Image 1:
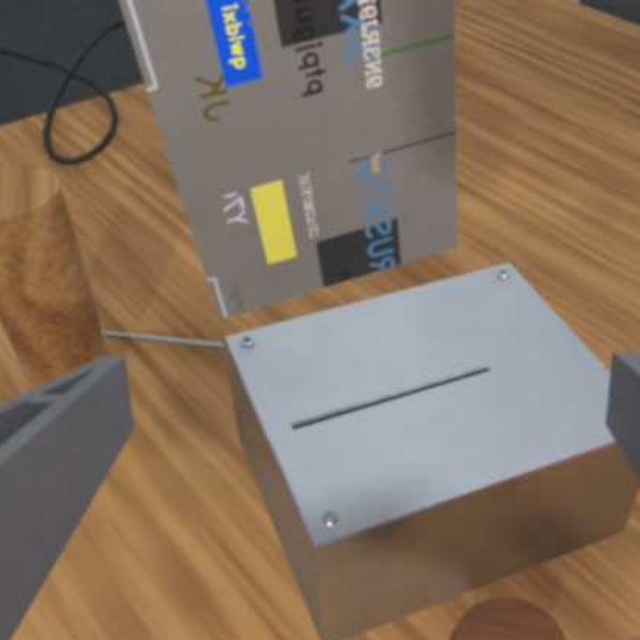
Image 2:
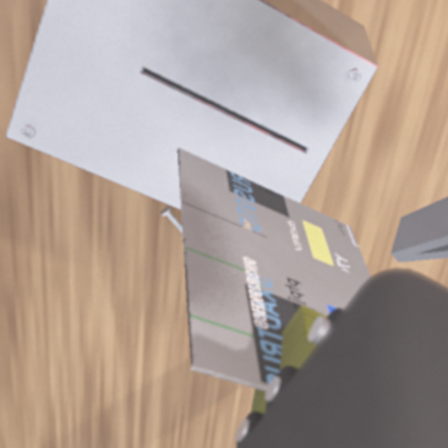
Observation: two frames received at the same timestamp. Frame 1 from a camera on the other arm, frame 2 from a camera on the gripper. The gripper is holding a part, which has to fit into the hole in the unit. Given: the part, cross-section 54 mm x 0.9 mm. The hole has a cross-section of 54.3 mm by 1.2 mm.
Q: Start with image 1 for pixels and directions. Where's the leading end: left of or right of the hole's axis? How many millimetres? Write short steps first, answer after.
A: Leading end at [340, 281], hole at [395, 395]
Gap along the axis ≈ 40.1 mm
Pushed straight in, it lands at [344, 411]
Its miss has a component of 50.6 px left
Scale that way ≈ 3.98 px/mm
Offset = 50.6 / 3.98 = 12.7 mm
=> Left, 12.7 mm
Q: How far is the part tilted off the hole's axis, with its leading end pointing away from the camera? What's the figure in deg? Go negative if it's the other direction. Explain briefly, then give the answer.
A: If it were straight, the part would be seen about 53° from end-on
It's seen about 49° from end-on
Its rear end leans 53 - 49 = 4° toward the camera, so its leading end points away from the camera
=> 4
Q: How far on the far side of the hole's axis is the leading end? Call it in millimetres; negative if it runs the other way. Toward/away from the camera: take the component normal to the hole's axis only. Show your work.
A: Image 1: leading end at [340, 281], hole at [395, 395]
Image 2: leading end at [270, 190], hole at [229, 112]
Let g be the gap along the axis, d the offset away from image 1's camera, and s the offset to the right in image 1
s ≈ -12.7 mm
In image 1 it looks 24.0 mm out along the axis: 0.71 g + 0.71 d + 0.03 s = 24.0
In image 2 it looks 13.2 mm across the axis (right is positive): -0.65 d - 0.76 s = 13.2
Solving: g = 39.8 mm, d = -5.5 mm
=> -5.5
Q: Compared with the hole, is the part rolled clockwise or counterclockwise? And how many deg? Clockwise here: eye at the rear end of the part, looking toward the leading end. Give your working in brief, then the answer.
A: Across its leading end, its midline runs from [225, 317] to [450, 248]
Matched to the hole, that would run from [227, 321] to [447, 244]
So it's rolled about 3° clockwise
=> Clockwise, 3 degrees
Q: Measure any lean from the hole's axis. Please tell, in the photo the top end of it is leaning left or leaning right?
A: left
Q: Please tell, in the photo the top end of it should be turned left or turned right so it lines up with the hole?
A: right
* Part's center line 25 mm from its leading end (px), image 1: [325, 184]
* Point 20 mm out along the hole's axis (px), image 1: [397, 335]
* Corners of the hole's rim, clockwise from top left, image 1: [297, 423], [484, 366], [487, 369], [298, 426]
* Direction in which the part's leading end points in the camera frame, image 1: [0.08, 0.67, 0.74]
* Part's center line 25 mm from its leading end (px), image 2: [282, 238]
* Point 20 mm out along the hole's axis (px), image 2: [226, 139]
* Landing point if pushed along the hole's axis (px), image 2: [269, 132]
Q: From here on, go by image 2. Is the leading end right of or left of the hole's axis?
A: Right
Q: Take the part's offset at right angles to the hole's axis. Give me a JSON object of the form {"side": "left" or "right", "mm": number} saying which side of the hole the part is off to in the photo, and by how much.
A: {"side": "right", "mm": 12.9}
